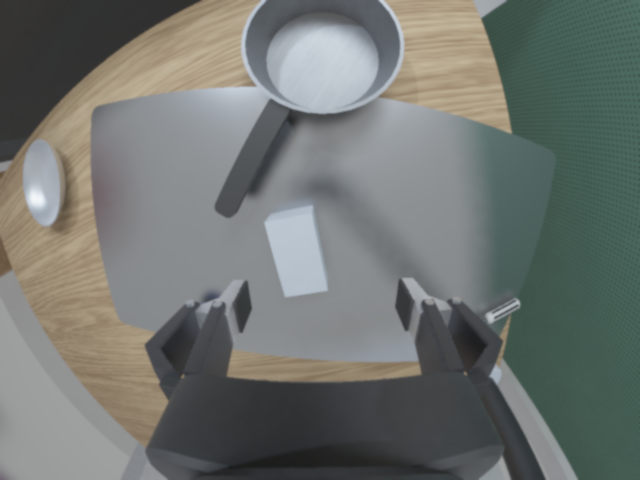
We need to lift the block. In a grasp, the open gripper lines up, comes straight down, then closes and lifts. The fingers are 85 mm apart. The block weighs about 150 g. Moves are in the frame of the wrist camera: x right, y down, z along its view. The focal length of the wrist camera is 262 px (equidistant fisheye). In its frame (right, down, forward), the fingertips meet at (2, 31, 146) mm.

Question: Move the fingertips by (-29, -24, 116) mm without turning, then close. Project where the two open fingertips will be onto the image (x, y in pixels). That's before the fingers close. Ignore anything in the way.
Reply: (251, 247) and (334, 246)

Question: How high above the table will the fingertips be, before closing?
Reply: 48 mm

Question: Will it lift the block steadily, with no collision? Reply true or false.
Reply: false

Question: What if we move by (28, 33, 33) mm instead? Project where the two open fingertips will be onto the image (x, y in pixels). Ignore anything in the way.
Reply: (301, 330) and (416, 326)

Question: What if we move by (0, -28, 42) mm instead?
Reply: (264, 244) and (380, 243)
